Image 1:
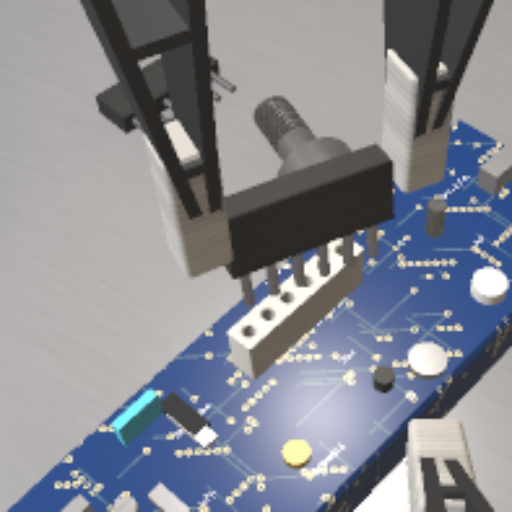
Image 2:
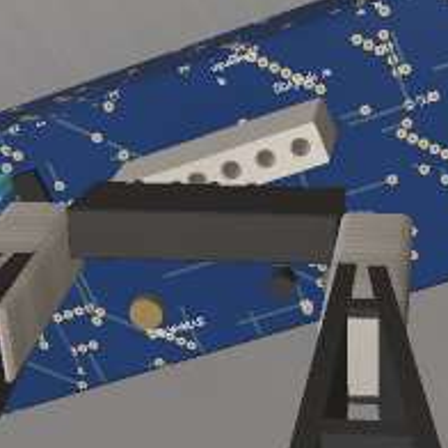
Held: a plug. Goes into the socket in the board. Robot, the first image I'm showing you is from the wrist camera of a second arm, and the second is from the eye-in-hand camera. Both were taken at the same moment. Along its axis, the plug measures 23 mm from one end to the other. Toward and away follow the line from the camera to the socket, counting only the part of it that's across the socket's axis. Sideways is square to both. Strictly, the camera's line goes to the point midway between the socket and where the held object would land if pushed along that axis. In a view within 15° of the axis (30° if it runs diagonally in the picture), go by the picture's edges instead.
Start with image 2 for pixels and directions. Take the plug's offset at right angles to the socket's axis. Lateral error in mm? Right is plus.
2.9 mm
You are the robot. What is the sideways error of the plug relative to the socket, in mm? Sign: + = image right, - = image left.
+2.9 mm
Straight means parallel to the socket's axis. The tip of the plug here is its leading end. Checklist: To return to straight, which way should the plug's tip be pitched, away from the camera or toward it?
The tip should be pitched 8° toward the camera.
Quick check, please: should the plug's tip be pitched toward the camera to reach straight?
Yes
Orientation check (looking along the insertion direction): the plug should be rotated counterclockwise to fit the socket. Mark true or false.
True
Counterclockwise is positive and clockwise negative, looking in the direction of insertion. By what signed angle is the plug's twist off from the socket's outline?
-21°
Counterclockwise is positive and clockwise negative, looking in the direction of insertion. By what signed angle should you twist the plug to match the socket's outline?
+21°
